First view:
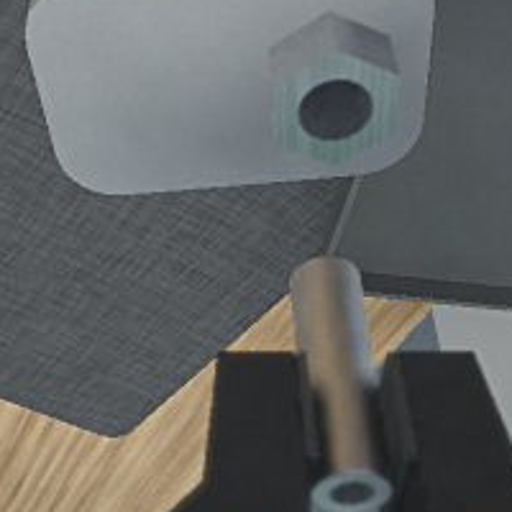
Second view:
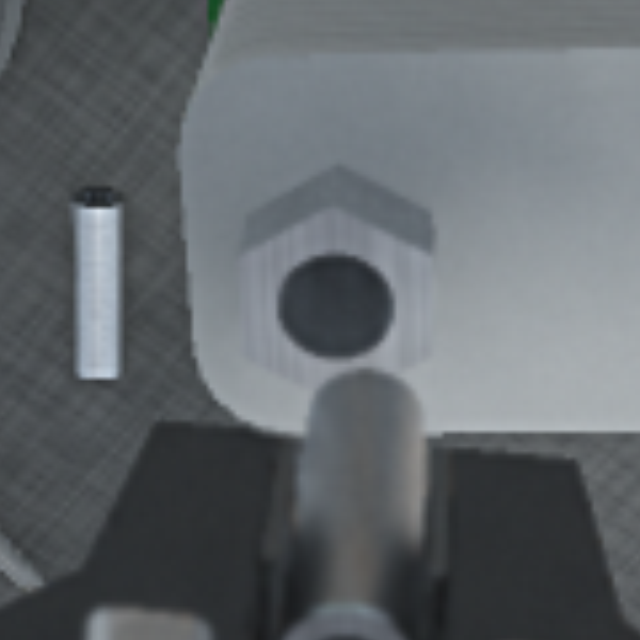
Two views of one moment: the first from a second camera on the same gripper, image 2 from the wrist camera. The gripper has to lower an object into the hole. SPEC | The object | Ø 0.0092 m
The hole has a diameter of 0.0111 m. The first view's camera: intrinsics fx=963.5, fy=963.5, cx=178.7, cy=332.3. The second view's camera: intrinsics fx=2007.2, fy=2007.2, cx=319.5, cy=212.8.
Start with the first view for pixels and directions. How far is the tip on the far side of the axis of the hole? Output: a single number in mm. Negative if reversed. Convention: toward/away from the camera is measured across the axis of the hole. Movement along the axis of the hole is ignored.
4.2

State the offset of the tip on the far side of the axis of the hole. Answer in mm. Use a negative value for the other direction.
4.2

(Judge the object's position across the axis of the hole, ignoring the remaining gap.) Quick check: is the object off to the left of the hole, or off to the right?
It's off to the left.
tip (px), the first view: (324, 281)
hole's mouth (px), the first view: (335, 111)
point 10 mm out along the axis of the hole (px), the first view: (342, 155)
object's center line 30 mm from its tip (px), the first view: (349, 479)
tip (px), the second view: (366, 420)
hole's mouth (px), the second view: (335, 307)
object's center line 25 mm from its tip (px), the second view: (351, 605)
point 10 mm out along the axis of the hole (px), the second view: (329, 358)
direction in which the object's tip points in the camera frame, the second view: [0.06, -0.40, 0.91]
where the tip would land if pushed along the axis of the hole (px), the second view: (380, 261)
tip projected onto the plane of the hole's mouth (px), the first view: (306, 139)
